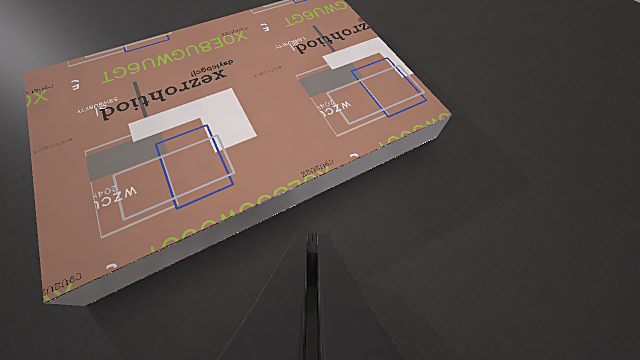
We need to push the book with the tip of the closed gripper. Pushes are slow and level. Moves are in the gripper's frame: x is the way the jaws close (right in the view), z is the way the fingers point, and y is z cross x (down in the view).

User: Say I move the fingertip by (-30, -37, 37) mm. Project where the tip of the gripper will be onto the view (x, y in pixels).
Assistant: (259, 154)

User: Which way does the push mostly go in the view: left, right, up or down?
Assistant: up

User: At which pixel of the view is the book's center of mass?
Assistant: (238, 107)

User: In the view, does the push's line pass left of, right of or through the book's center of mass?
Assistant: Through it

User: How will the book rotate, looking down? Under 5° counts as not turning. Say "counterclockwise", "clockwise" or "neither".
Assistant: neither
